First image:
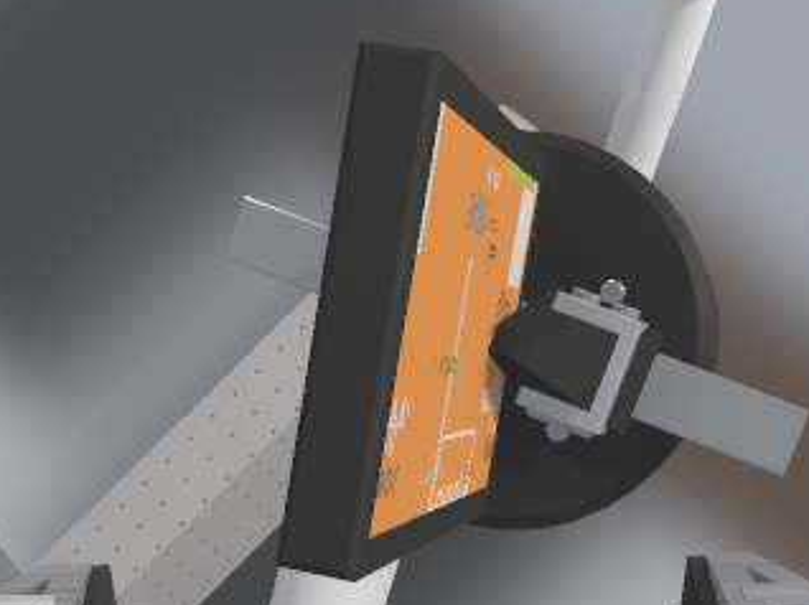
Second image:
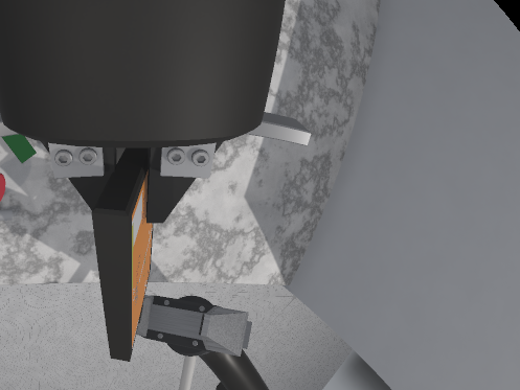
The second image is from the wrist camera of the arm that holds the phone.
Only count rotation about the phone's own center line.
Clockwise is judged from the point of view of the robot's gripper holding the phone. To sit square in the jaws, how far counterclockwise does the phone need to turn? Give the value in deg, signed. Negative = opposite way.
11
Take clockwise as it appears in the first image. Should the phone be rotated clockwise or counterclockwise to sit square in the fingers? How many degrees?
clockwise, 11°
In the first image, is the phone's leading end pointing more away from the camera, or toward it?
toward
